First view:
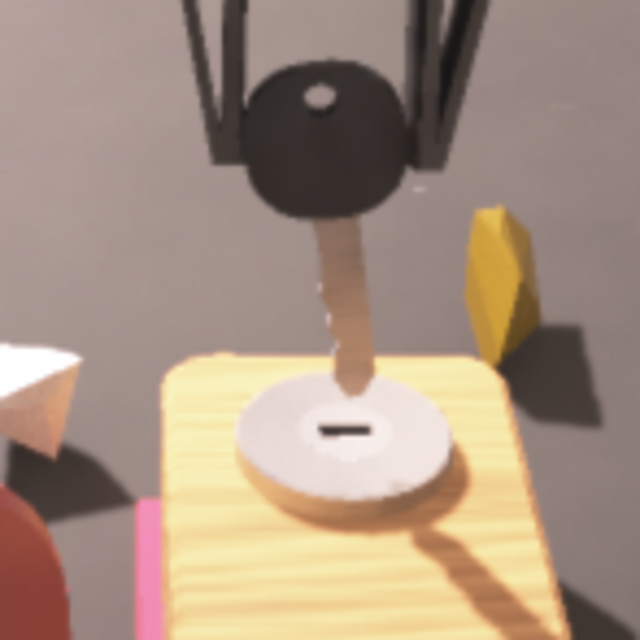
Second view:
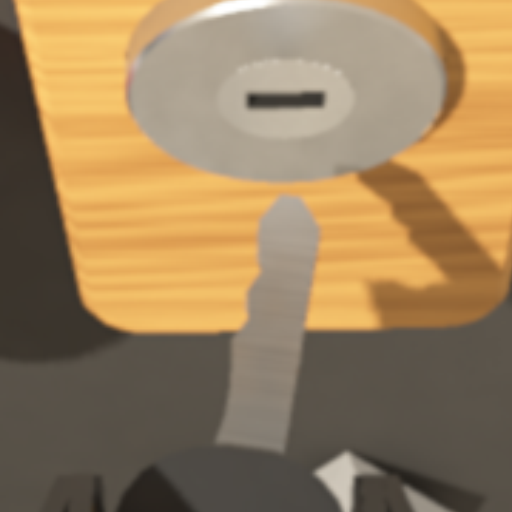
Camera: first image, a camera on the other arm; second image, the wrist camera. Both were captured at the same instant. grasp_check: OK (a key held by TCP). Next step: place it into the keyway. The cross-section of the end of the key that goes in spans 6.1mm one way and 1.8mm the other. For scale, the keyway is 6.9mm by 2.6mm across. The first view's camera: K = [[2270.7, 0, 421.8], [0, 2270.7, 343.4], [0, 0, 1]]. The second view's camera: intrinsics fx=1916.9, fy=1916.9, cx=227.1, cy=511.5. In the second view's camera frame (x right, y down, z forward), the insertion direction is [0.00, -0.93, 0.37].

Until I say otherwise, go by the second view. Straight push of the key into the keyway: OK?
No. Swing the key's tail end 9° right and 4° away from the camera, pivoting on its tip. Twist it 2° counterclockwise, as seen from its tail end. Move the key 3 mm toward the camera. Then guide it straight in.
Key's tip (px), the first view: (354, 393)
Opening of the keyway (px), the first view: (345, 430)
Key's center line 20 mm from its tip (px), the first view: (337, 254)
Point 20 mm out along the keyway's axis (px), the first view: (355, 300)
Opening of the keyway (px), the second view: (285, 100)
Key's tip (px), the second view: (290, 201)
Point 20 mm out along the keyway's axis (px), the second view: (288, 301)
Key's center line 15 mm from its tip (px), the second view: (265, 347)
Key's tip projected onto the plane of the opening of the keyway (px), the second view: (289, 121)
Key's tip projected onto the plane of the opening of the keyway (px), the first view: (350, 446)

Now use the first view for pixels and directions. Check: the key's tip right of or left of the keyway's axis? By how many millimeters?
1 mm right

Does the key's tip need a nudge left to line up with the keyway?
Yes

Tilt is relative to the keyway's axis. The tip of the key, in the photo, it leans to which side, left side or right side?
right

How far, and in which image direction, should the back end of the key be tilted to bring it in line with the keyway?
9° to the right
